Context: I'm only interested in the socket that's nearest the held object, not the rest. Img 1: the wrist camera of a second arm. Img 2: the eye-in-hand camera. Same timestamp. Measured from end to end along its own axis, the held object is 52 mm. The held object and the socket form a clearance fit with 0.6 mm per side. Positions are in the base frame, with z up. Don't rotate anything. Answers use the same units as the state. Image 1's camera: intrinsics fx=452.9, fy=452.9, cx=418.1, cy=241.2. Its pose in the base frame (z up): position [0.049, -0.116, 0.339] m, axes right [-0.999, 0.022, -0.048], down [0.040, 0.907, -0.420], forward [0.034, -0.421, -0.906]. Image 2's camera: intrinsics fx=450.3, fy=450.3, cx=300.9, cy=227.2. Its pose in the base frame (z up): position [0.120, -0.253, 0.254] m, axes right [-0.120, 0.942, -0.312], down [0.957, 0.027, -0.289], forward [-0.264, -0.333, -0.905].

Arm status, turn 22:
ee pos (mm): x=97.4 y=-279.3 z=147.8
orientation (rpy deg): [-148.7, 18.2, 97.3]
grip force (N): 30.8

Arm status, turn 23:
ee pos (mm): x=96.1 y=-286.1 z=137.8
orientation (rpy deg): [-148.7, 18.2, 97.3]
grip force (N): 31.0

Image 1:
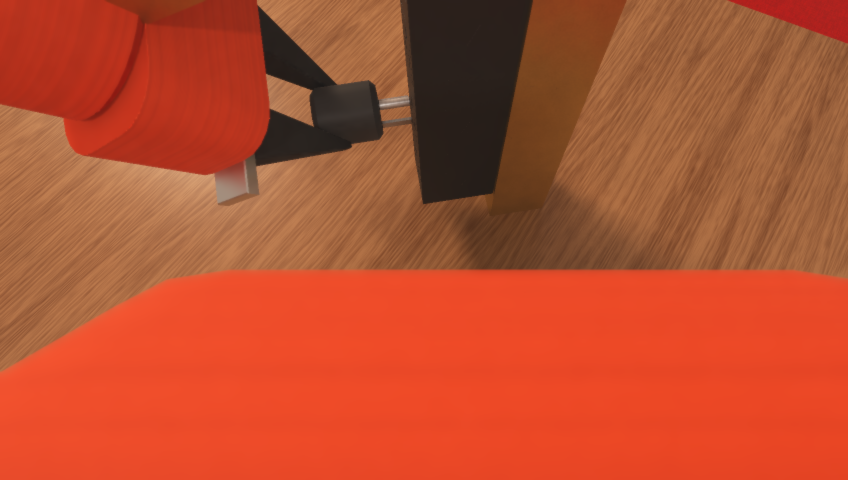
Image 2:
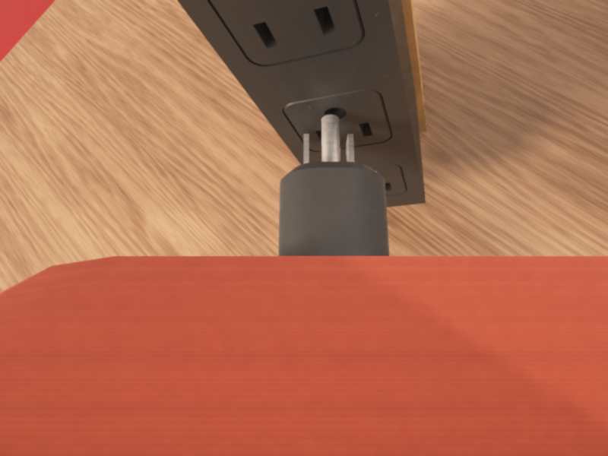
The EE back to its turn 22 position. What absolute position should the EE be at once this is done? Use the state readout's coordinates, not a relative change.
x=97.4 y=-279.3 z=147.8
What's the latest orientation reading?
[-148.7, 18.2, 97.3]
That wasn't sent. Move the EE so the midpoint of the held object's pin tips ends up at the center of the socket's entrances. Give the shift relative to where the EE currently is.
x=-1.3 y=3.2 z=0.0
